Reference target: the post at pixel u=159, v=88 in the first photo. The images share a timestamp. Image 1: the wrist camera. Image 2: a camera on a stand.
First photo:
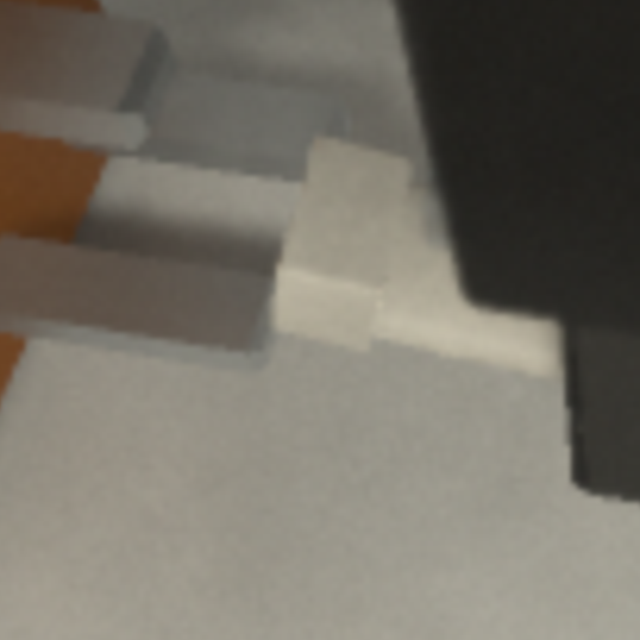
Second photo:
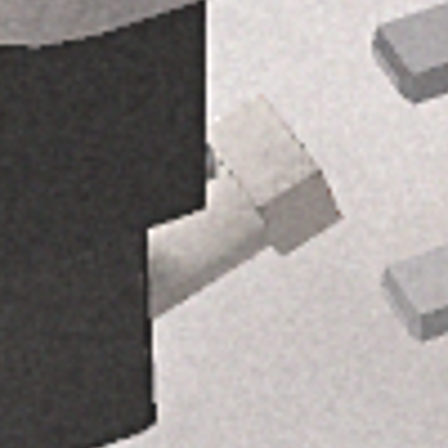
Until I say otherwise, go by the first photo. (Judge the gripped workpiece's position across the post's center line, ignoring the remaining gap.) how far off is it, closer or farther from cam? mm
farther, 8 mm

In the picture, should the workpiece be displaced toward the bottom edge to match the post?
No

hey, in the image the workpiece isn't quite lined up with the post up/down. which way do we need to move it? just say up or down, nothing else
up

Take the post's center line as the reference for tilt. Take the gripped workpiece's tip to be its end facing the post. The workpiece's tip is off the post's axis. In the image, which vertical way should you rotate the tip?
Down

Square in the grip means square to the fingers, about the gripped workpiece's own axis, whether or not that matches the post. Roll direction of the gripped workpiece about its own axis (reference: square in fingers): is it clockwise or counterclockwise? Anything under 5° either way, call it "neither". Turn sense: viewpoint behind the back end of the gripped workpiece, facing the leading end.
neither

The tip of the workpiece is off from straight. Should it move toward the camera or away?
away

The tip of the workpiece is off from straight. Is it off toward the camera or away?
toward

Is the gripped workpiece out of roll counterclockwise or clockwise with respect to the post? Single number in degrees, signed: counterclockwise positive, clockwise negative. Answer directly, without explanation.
-4

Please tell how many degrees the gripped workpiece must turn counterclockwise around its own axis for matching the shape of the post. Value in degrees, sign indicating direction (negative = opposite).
4
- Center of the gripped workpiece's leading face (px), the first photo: (293, 231)
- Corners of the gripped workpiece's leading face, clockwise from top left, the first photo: (317, 129), (309, 198), (270, 332), (275, 269)
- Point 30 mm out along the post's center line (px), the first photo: (523, 141)
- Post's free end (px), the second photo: (385, 68)
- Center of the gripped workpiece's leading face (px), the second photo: (302, 155)
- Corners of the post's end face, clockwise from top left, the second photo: (372, 42), (399, 79), (399, 94), (373, 57)
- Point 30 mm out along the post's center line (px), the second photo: (143, 150)
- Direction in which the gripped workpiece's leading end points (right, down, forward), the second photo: [0.84, -0.54, 0.09]
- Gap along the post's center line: 9 mm
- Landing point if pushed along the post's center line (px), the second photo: (375, 130)
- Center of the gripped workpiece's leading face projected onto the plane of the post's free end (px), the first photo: (192, 215)
